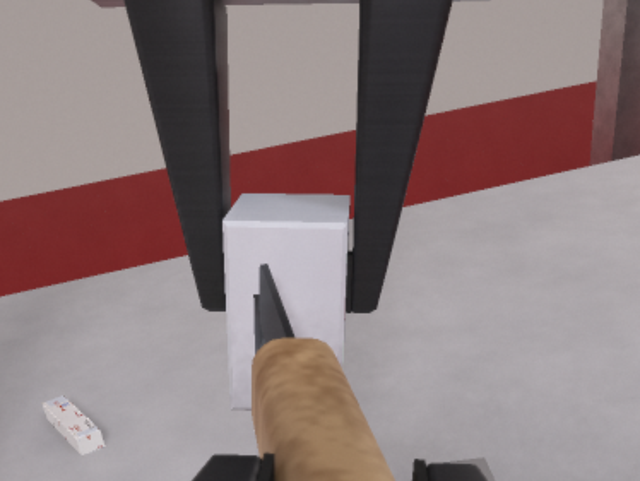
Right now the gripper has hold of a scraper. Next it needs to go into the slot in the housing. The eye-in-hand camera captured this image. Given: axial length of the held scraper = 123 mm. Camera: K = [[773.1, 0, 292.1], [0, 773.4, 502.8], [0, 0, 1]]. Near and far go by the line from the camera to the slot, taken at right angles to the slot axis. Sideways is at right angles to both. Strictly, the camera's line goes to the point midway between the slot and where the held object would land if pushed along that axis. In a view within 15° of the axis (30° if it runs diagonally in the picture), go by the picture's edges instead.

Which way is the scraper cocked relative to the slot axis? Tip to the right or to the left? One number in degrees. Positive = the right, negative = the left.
-11

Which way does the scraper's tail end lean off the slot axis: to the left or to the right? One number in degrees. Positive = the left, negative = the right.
-11

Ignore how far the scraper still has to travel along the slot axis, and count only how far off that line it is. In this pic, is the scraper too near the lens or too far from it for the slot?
Too near

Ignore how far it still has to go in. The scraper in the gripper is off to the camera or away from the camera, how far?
To the camera, 12.3 mm.
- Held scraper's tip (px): (260, 285)
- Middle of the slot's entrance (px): (263, 329)
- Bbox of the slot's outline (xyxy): [253, 294, 273, 362]
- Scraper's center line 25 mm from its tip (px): (271, 320)
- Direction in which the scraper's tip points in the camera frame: [-0.13, -0.52, 0.84]
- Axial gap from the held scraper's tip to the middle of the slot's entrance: 7.1 mm
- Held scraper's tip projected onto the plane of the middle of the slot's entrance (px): (264, 277)
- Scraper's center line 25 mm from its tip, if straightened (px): (247, 319)
